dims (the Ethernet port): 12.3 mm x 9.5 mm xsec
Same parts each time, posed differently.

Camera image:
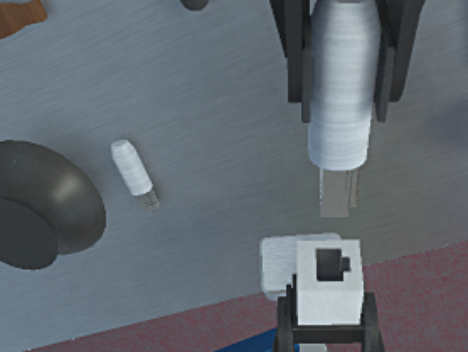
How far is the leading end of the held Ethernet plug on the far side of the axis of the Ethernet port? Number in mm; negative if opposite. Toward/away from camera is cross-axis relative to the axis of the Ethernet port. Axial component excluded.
0.0

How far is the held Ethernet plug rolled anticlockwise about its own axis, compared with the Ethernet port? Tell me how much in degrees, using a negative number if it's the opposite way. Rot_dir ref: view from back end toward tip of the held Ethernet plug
0
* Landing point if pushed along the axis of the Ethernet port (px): (329, 264)

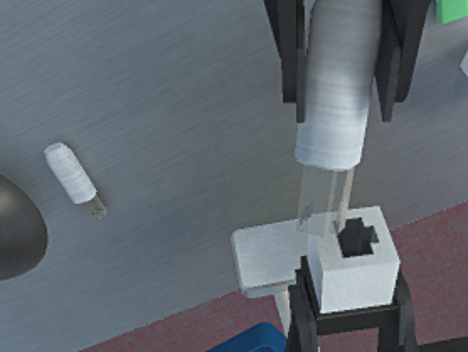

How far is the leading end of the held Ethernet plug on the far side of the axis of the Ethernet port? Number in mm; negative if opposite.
-1.8

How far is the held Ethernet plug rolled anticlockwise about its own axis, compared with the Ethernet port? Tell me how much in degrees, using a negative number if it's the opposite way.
-33
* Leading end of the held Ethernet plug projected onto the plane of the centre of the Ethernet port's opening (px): (317, 240)

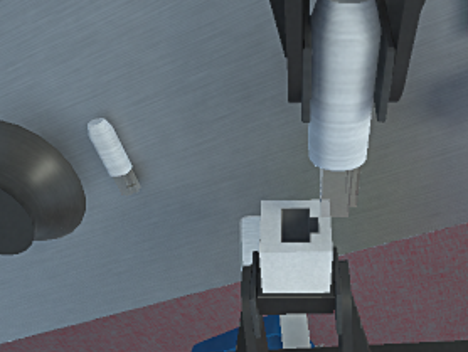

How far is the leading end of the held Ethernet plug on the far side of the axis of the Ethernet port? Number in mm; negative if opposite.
1.6

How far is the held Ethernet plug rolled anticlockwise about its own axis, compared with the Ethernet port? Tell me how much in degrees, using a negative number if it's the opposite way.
0
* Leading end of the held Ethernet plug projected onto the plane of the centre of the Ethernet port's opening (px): (332, 221)

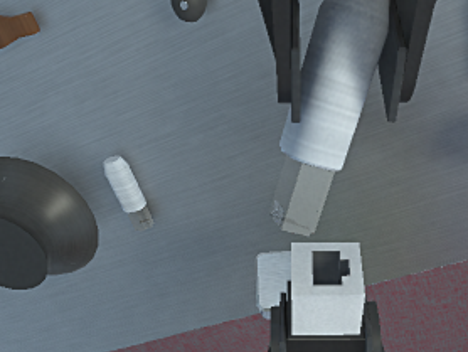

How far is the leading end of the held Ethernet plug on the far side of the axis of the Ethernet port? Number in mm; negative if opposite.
-4.9

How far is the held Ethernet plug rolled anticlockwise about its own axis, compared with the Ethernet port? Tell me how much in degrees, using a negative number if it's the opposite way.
11
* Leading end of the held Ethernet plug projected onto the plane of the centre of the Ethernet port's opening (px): (289, 281)

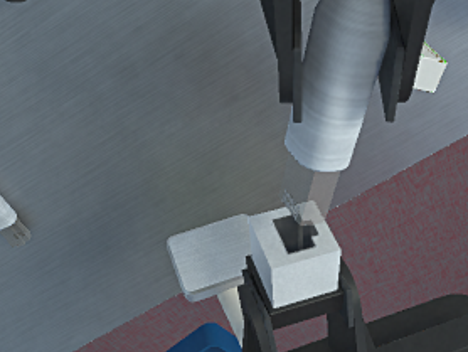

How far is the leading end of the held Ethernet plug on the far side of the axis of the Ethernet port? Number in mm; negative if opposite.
-0.1

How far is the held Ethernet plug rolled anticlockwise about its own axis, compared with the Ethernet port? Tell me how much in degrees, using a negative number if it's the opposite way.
6
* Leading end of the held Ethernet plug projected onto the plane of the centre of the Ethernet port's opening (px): (300, 233)

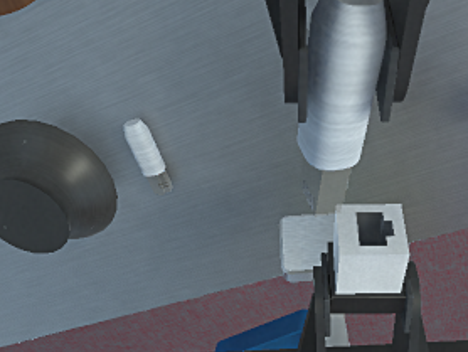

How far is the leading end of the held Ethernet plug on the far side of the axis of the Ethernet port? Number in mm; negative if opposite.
-3.5

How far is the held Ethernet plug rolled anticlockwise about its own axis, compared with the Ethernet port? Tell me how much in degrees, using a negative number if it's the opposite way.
18
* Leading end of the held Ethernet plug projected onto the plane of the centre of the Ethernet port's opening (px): (318, 233)

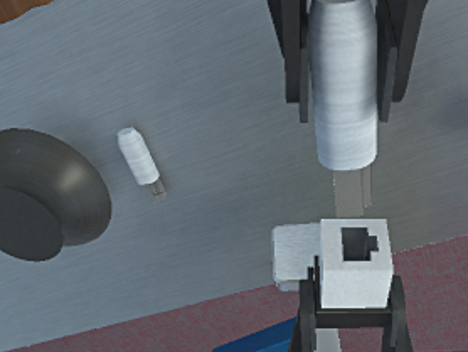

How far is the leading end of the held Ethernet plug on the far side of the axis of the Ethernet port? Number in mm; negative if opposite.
0.2

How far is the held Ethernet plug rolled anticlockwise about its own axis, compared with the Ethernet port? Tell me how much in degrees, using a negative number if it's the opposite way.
0
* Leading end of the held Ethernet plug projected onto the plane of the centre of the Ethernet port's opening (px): (344, 242)

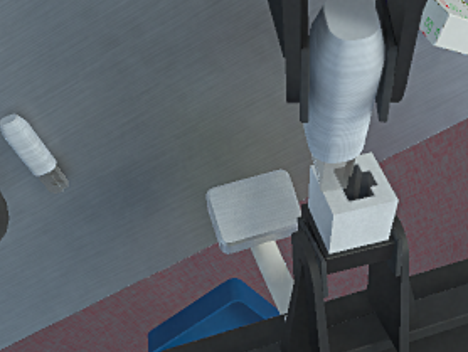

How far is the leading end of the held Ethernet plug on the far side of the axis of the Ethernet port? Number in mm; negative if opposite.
-3.4

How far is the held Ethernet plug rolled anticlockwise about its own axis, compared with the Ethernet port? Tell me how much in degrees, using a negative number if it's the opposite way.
-6
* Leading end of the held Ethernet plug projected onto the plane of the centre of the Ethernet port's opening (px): (326, 188)
